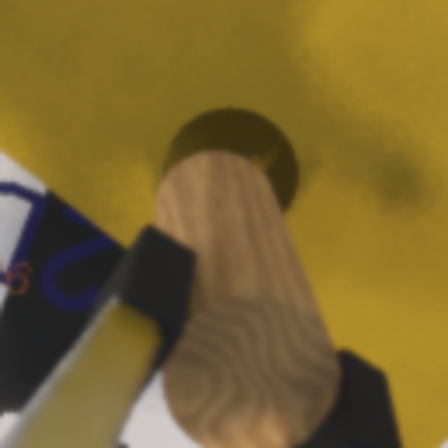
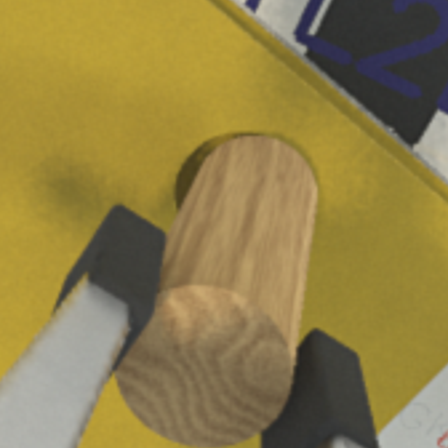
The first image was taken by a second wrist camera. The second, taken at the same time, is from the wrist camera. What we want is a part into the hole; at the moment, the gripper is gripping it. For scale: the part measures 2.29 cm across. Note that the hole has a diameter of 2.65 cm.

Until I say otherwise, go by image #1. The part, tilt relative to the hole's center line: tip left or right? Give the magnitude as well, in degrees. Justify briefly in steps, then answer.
Tip at x=215, y=211
50 mm back along its center line: x=236, y=309
If it were straight, that would be at x=201, y=311
The difference has a component of 34.8 px right
At about 6.79 px/mm, that's 34.8 / 6.79 = 5.1 mm
Its rear end leans asin(5.1 / 50) = 6° that way, so its tip points left
So: Left, 6 deg
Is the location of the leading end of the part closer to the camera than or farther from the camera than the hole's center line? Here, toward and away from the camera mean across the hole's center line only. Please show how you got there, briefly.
Image #1: tip at x=215, y=211, hole at x=231, y=175
Image #2: tip at x=255, y=196, hole at x=241, y=198
Let g be the gap along the axis, d the offset away from image #1's camera, and s the offset to the right in image #1
s ≈ -2.1 mm
In image #1 it looks 6.9 mm out along the axis: 0.26 g + 0.97 d + 0.02 s = 6.9
In image #2 it looks -0.3 mm out along the axis: 0.29 g - 0.95 d - 0.14 s = -0.3
Solving: g = 11.4 mm, d = 4.1 mm
So: Farther
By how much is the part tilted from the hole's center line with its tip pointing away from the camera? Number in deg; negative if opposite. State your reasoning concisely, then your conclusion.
Tip at x=215, y=211
50 mm back along its center line: x=236, y=309
If it were straight, that would be at x=201, y=311
The difference has a component of 5.5 px closer to the camera
At about 6.35 px/mm, that's 5.5 / 6.35 = 0.9 mm
Its rear end leans asin(0.9 / 50) = 1° that way, so its tip points farther from the camera
So: 1
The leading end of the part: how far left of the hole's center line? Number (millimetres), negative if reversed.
2.1
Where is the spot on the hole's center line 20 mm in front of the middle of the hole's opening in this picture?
x=227, y=205
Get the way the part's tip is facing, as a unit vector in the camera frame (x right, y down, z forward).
[-0.11, -0.40, 0.91]
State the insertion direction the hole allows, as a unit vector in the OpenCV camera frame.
[-0.01, -0.41, 0.91]
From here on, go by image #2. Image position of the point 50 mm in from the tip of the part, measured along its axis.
x=224, y=297
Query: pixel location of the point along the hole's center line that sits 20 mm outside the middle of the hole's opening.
x=241, y=231
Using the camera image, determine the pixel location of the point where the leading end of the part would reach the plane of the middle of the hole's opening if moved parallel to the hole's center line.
x=254, y=179
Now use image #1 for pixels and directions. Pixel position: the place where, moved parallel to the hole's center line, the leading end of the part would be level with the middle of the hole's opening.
x=217, y=195
